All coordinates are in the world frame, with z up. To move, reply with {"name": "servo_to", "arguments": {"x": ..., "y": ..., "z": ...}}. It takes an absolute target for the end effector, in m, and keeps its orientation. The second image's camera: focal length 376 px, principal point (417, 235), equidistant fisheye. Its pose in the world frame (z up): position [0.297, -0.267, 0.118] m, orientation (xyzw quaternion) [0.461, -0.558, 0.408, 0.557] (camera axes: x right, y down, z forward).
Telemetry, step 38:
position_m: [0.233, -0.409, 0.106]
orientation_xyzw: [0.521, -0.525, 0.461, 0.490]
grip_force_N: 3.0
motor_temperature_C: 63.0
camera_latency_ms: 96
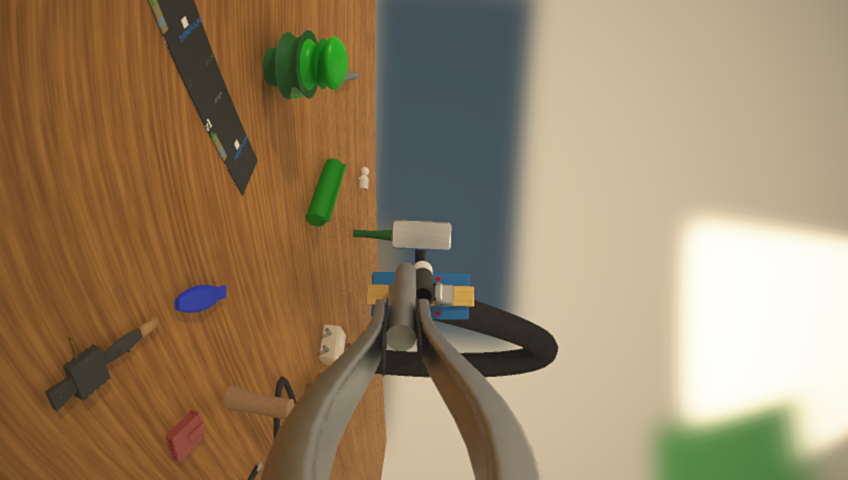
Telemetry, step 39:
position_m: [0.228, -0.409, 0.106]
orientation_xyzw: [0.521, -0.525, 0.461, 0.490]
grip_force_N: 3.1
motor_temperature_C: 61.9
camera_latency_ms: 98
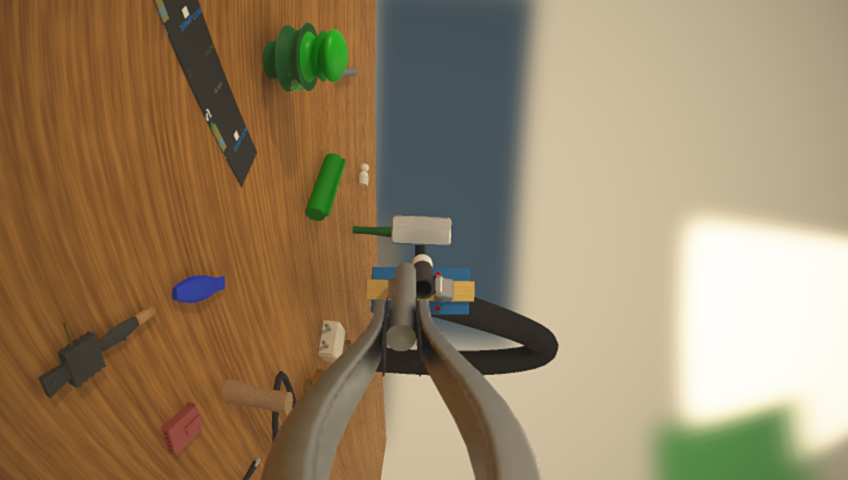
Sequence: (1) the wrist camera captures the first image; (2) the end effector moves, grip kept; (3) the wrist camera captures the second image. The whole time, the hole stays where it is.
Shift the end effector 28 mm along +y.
{"name": "servo_to", "arguments": {"x": 0.228, "y": -0.381, "z": 0.106}}
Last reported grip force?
3.1 N
